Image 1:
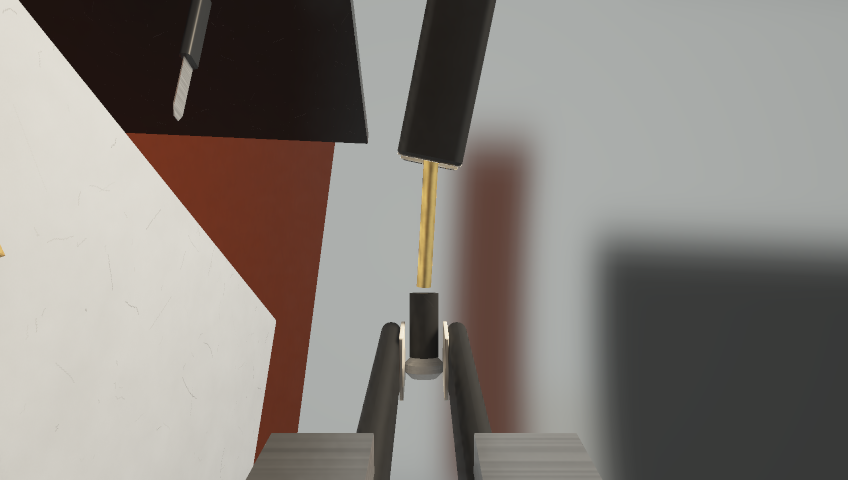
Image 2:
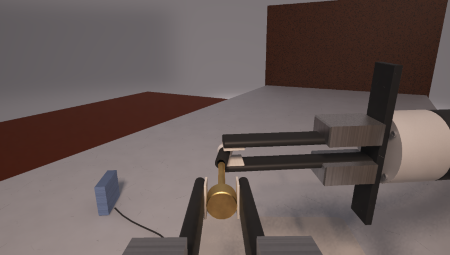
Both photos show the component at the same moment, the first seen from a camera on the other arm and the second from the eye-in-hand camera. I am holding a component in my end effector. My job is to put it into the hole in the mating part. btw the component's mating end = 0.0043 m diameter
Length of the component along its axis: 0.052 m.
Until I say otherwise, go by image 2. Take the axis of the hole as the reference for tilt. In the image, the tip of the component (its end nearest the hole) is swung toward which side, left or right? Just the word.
left

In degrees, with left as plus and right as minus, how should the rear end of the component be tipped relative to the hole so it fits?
+7°

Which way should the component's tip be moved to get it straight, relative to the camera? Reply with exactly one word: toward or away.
toward
